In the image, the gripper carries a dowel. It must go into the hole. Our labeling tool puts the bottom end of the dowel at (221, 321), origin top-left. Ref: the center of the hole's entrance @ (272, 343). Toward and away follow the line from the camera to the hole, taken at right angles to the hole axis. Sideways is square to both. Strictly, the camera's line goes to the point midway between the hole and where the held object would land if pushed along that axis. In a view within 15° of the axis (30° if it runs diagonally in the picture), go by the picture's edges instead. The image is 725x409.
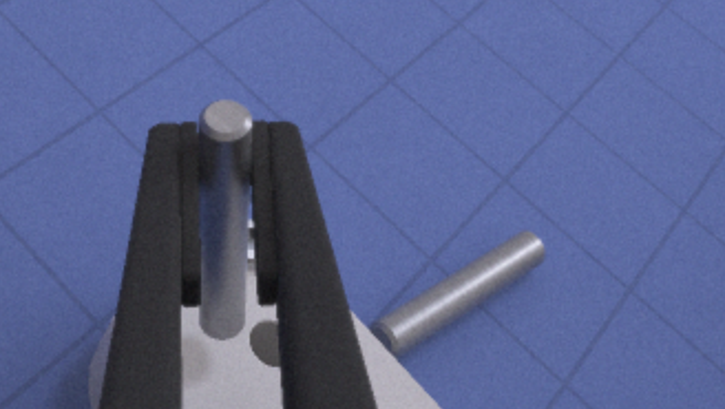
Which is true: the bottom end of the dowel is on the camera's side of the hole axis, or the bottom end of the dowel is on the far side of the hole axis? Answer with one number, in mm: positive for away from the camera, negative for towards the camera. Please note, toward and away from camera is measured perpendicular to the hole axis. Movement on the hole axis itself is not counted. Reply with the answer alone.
-5.6
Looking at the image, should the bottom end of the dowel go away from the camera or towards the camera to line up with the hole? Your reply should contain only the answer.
Away
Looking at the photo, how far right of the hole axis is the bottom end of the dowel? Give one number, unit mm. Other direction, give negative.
-6.0
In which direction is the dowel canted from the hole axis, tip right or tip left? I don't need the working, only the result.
Right
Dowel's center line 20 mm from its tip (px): (223, 207)
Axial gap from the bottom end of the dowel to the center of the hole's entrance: 4.9 mm
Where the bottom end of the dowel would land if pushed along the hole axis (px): (207, 344)
